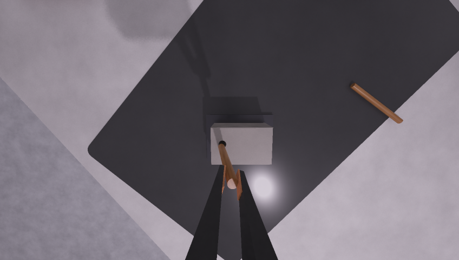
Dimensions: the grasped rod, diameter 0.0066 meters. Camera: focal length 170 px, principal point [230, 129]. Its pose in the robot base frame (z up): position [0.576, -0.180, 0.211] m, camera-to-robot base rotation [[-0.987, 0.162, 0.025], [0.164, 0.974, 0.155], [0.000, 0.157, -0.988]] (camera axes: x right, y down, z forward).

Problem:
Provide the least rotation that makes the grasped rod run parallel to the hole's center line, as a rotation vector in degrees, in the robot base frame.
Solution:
[2, 8, 0]

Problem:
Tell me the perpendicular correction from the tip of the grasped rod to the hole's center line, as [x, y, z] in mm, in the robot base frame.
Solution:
[-1.4, -2.4, 0.0]

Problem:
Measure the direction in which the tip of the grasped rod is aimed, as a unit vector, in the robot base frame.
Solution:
[0.14, -0.04, -0.99]

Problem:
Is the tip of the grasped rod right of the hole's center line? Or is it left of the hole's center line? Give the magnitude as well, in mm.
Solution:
left, 1 mm

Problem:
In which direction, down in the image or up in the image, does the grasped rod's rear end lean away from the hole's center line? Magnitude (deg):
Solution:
down, 1 degree

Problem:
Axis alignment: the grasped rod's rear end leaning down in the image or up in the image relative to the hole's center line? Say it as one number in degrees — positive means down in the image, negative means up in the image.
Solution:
1

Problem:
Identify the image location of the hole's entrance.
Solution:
[222, 144]

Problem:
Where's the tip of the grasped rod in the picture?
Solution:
[221, 147]

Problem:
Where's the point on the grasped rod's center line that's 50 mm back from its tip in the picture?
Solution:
[227, 165]

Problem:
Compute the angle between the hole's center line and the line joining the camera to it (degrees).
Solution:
14 degrees

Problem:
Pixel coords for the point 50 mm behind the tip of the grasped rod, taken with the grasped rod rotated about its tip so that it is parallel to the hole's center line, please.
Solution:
[217, 165]

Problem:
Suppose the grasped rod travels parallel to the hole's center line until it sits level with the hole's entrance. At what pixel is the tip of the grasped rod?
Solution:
[221, 146]
